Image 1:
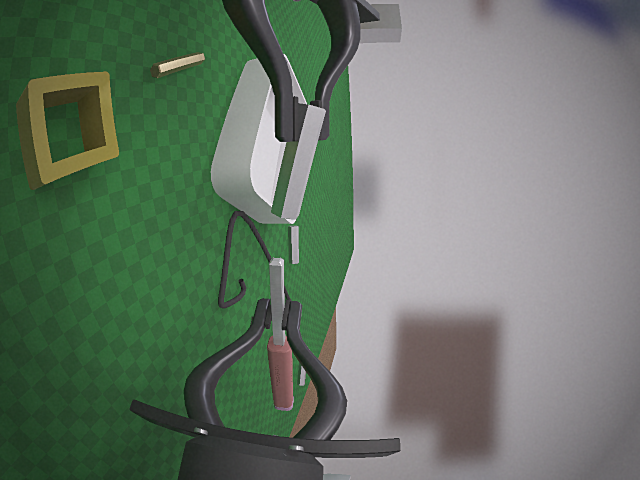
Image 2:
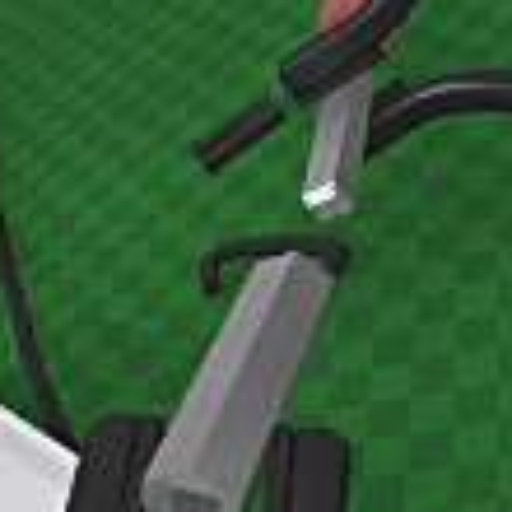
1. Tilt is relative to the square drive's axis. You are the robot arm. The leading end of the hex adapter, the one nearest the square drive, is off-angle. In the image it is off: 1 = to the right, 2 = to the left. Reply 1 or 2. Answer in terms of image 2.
1

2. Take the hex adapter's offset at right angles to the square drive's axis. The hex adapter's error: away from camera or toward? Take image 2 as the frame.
Toward the camera.

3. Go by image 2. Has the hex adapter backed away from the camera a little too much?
No

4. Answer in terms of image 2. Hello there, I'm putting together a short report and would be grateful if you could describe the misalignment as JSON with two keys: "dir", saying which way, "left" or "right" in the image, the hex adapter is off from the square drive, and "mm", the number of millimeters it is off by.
{"dir": "left", "mm": 2.7}

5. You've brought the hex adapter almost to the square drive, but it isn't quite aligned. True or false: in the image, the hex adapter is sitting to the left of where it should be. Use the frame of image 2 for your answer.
True

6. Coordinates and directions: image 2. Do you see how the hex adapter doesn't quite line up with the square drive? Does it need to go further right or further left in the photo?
It needs to go further right.

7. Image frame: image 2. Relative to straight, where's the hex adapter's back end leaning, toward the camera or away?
It's leaning toward the camera.
